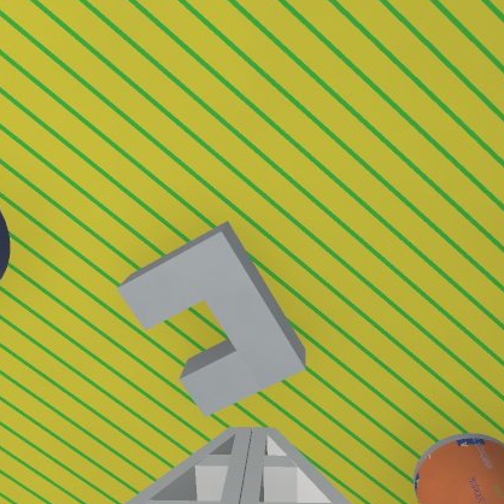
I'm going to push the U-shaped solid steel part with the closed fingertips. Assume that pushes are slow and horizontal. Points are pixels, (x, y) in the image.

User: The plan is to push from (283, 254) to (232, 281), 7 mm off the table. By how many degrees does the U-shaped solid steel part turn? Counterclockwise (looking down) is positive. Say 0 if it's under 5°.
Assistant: 22
